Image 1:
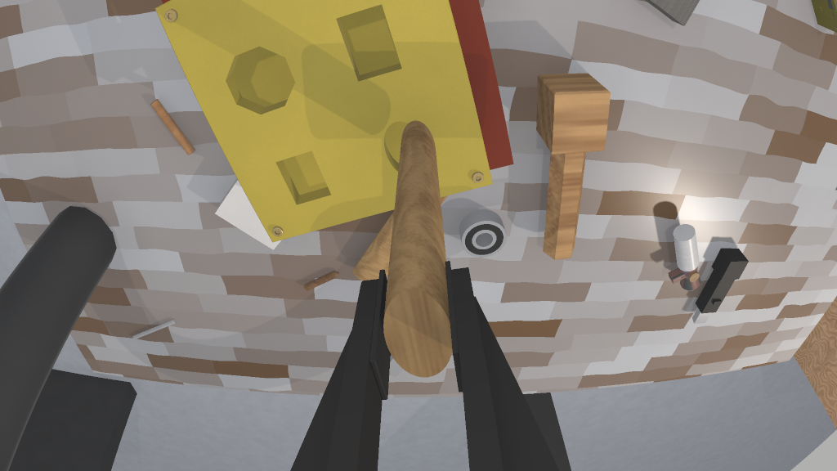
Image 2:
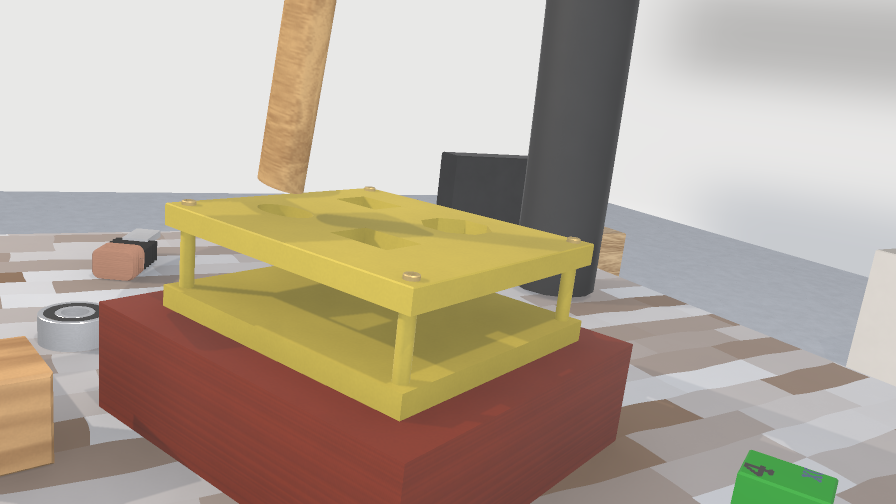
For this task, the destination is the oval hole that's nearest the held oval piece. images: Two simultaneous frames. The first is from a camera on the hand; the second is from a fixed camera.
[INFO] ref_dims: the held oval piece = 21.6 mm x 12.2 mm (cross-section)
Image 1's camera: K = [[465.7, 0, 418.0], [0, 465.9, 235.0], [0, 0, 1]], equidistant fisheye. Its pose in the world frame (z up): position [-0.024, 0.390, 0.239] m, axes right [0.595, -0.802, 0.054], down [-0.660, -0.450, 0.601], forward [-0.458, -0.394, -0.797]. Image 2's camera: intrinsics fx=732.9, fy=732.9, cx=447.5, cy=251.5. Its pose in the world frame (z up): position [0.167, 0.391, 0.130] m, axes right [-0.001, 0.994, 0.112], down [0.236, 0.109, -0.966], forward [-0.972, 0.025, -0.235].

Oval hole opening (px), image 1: (404, 149)
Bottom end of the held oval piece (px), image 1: (418, 148)
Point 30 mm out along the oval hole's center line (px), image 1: (407, 189)
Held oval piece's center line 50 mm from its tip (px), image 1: (418, 212)
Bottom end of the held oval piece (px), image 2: (280, 184)
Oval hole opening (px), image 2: (285, 210)
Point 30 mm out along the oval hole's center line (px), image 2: (290, 125)
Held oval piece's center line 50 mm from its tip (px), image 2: (304, 34)
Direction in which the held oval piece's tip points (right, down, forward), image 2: [-0.22, 0.93, 0.29]
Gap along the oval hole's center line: 10.5 mm
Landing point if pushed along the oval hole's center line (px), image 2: (278, 214)
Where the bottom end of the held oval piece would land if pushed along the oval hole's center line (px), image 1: (417, 136)
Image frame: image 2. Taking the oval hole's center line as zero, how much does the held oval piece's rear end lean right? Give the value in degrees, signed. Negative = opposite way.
6
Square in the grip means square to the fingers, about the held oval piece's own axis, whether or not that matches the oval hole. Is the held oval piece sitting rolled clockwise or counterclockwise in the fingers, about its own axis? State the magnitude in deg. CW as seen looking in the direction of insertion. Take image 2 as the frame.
0°
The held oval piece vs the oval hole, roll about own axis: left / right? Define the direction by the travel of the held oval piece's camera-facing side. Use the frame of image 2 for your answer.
Left
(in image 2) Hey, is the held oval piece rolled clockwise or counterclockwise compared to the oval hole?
Clockwise
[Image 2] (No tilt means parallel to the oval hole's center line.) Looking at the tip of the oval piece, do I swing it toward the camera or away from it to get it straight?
Toward
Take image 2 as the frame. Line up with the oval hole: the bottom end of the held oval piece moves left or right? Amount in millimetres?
Right, 2.1 mm
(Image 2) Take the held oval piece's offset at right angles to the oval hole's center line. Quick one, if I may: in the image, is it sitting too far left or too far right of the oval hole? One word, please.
left
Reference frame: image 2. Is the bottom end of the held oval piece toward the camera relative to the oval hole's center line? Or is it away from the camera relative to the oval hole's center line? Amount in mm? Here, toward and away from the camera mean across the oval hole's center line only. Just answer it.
Toward, 6.9 mm
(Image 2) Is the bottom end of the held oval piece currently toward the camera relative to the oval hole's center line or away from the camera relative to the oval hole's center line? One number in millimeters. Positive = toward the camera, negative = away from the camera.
6.9
